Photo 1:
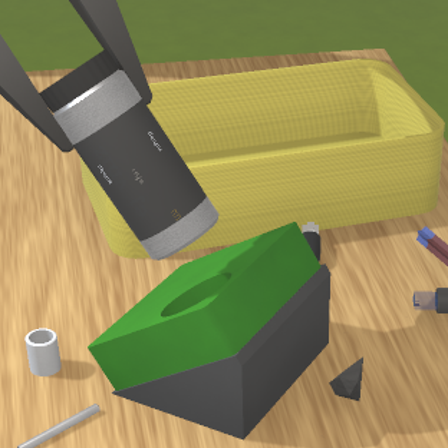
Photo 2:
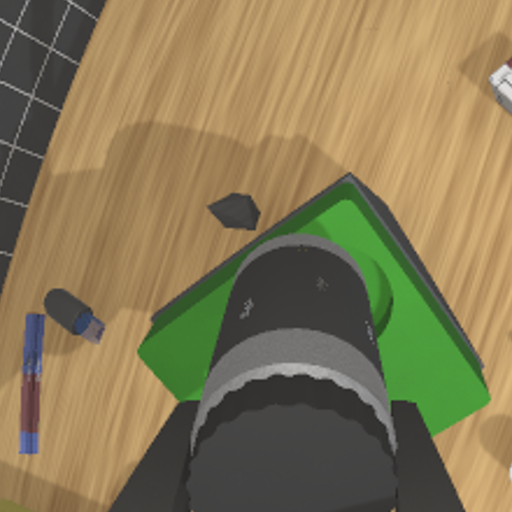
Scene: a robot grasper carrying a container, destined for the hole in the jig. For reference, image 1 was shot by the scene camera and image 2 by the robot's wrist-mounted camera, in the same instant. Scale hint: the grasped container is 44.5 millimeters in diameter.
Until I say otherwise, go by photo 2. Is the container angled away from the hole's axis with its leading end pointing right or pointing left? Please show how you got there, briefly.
Leading end at [299, 296]
50 mm back along its center line: [296, 366]
If it were straight, that would be at [286, 364]
The difference has a component of 10.5 px right
At about 3.77 px/mm, that's 10.5 / 3.77 = 2.8 mm
Its tail end leans asin(2.8 / 50) = 3° that way, so its leading end points left
Final answer: left

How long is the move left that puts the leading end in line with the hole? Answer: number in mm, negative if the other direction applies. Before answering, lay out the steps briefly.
Leading end at [299, 296], hole at [331, 302]
Gap along the axis ≈ 31.5 mm
Pushed straight in, it lands at [305, 266]
Its miss has a component of 30.1 px left
Scale that way ≈ 2.68 px/mm
Offset = 30.1 / 2.68 = 11.2 mm
Final answer: -11.2

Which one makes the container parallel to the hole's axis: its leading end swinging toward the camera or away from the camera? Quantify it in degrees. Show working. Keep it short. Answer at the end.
Leading end at [299, 296]
50 mm back along its center line: [296, 366]
If it were straight, that would be at [286, 364]
The difference has a component of 1.1 px away from the camera
At about 3.37 px/mm, that's 1.1 / 3.37 = 0.3 mm
Its tail end leans asin(0.3 / 50) = 0° that way
Final answer: 0°

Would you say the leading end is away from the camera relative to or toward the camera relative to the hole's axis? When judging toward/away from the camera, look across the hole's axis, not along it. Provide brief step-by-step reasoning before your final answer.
Photo 2: leading end at [299, 296], hole at [331, 302]
Photo 1: leading end at [187, 239], hole at [196, 294]
Let g be the gap along the axis, d the offset away from photo 2's camera, and s the offset to the right in photo 2
s ≈ -11.2 mm
In photo 2 it looks -1.1 mm out along the axis: 0.37 g + 0.93 d + 0.05 s = -1.1
In photo 1 it looks 28.4 mm out along the axis: 0.98 g + 0.2 d - 0.01 s = 28.4
Solving: g = 31.5 mm, d = -13.1 mm
Final answer: toward
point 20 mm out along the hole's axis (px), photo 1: [177, 264]
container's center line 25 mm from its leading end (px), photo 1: [161, 200]
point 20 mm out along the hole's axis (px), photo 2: [329, 323]
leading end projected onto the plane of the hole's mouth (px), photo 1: [216, 287]

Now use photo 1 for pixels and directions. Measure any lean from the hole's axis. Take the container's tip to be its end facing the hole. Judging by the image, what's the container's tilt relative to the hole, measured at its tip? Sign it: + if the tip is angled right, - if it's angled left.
3°
